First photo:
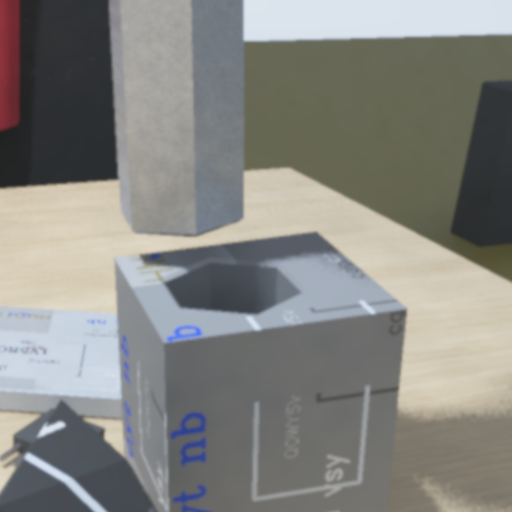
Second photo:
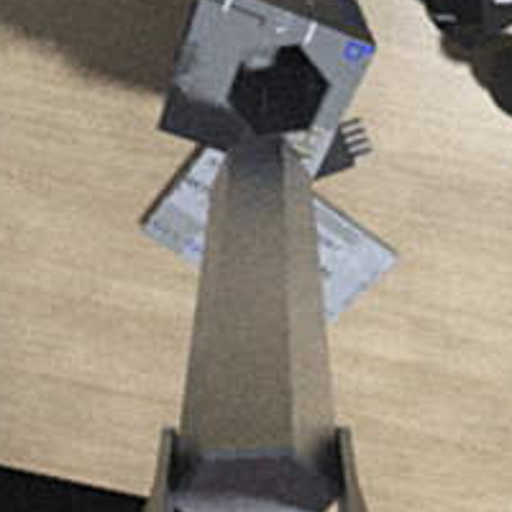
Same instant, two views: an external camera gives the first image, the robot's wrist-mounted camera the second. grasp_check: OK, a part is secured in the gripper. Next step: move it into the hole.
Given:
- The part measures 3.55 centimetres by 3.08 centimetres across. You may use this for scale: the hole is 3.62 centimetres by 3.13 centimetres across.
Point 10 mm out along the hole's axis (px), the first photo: (231, 247)
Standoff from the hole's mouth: 9 mm
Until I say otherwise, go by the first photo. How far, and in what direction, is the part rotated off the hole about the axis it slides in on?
3 degrees clockwise
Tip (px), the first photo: (180, 219)
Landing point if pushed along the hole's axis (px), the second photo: (261, 166)
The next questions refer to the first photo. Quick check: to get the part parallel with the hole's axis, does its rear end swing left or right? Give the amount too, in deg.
Right, 1°
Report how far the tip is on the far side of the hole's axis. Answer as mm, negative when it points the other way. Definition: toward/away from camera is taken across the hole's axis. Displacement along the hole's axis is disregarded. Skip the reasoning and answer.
26
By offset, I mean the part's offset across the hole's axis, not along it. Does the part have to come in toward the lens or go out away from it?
in
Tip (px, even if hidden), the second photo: (261, 178)
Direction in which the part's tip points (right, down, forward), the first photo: [0.08, 0.90, 0.43]
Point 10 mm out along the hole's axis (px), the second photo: (277, 104)
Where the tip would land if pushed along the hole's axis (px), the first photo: (181, 248)
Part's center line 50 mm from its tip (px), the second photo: (259, 264)
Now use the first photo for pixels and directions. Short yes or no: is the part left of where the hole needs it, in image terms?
Yes
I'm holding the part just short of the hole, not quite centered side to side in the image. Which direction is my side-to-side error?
Leftward.
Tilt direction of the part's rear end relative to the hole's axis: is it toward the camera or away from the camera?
Away
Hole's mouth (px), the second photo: (277, 93)
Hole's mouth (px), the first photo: (231, 284)
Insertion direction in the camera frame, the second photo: [0.01, -0.55, 0.84]
